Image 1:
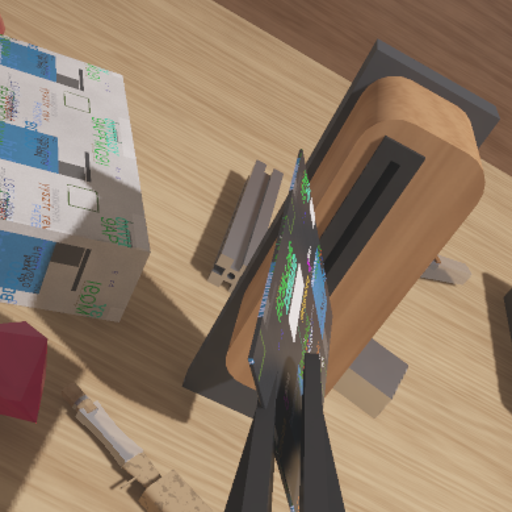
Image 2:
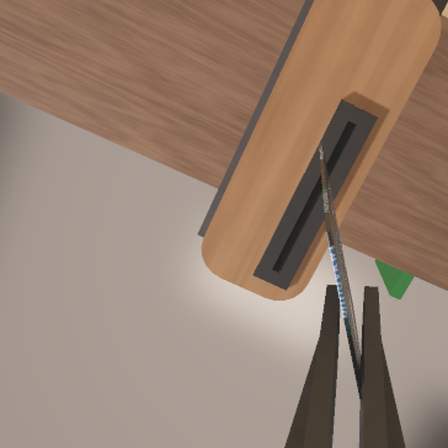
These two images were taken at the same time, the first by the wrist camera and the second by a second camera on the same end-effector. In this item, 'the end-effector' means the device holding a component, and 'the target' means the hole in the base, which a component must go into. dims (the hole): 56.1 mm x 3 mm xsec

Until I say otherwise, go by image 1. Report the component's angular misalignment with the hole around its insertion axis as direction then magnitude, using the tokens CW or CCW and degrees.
CCW 38

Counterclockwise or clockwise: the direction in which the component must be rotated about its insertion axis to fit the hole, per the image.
clockwise

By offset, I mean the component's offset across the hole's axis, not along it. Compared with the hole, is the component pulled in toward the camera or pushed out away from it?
Pulled in

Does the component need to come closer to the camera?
No.

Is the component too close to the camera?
Yes.

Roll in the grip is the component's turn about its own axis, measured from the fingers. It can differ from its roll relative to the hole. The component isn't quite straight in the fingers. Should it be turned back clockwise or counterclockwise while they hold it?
It should be turned back clockwise, 12 degrees.

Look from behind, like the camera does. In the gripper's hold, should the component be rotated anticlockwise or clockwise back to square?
It should be rotated clockwise by 12 degrees.

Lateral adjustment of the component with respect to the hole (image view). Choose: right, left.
Right

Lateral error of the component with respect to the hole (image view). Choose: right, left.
Left

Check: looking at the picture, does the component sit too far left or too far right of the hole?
Too far left
